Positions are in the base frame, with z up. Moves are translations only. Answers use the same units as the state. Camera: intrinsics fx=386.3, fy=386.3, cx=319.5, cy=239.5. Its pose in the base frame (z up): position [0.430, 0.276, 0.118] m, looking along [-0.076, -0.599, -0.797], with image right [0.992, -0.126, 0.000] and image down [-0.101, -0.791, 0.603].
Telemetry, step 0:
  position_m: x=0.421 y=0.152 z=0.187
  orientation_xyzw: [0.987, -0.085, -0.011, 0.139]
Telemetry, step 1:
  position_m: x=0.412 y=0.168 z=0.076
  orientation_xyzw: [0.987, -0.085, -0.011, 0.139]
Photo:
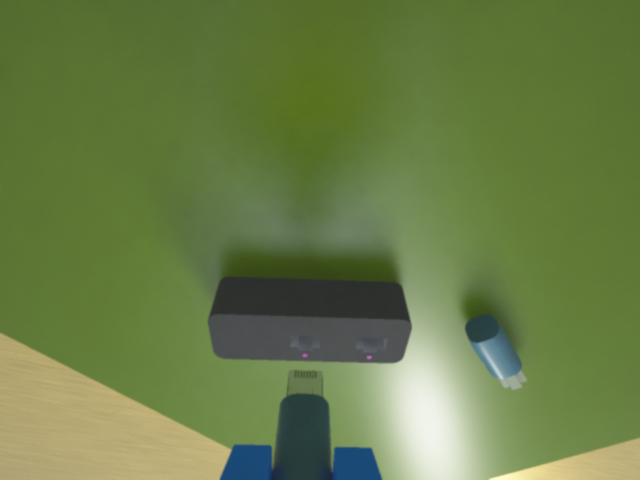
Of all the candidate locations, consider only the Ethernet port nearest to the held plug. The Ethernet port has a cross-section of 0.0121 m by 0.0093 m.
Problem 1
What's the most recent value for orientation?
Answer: [0.987, -0.085, -0.011, 0.139]

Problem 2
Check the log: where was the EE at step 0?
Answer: x=0.421 y=0.152 z=0.187

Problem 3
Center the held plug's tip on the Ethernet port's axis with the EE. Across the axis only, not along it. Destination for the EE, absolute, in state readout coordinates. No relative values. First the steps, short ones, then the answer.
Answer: Now at x=0.412 y=0.168 z=0.076
Move by x=-0.002 y=-0.008 z=0.000
x: 0.412 - 0.002 = 0.410
y: 0.168 - 0.008 = 0.160
z: 0.076 + 0.000 = 0.076
So: x=0.410 y=0.160 z=0.076
